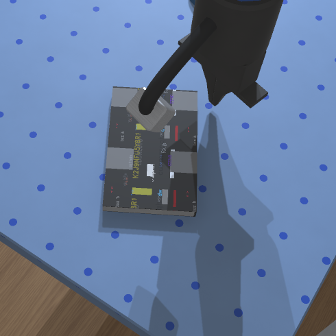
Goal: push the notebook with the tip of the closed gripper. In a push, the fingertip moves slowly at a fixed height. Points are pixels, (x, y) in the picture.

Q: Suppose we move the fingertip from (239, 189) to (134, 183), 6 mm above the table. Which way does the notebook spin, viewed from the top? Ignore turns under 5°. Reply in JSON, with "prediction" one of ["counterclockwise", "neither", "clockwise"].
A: {"prediction": "clockwise"}

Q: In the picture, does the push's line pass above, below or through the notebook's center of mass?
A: Below it

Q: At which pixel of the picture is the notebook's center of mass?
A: (152, 148)

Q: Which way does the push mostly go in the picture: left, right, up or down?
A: left
